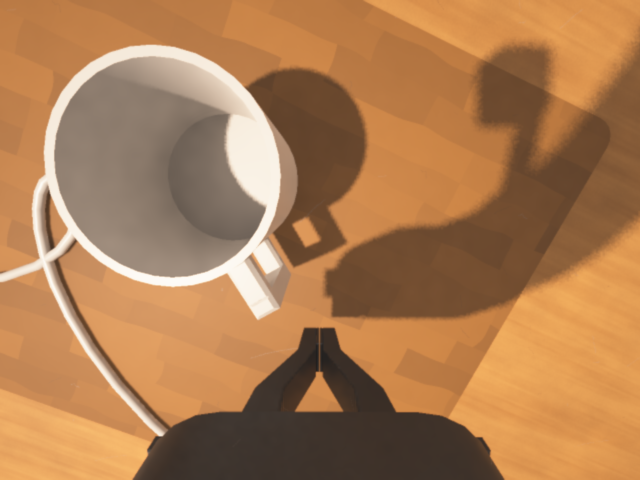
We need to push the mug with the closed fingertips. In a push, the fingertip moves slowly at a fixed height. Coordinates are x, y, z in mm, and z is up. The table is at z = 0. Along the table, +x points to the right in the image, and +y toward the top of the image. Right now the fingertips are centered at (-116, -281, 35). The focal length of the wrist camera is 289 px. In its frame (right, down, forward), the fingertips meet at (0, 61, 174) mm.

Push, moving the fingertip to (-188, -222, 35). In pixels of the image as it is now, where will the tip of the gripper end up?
(191, 244)

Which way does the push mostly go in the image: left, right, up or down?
left

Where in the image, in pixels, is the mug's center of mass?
(218, 187)

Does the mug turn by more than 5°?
Yes

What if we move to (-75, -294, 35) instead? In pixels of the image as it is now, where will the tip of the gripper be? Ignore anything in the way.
(387, 360)

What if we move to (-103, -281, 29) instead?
(339, 335)

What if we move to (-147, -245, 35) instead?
(265, 282)
